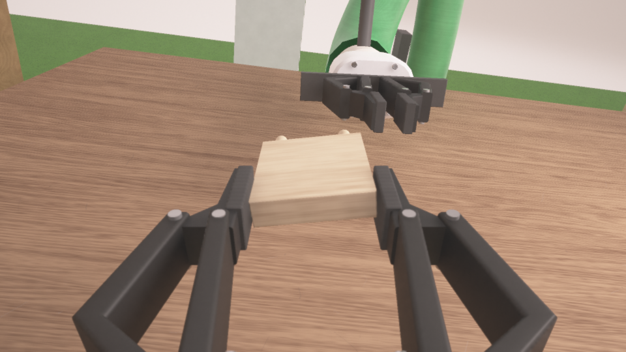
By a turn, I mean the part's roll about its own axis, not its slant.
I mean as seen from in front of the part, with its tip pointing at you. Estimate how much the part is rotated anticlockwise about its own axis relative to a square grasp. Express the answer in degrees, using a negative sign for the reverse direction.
-5.9

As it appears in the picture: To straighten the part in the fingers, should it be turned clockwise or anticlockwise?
Clockwise
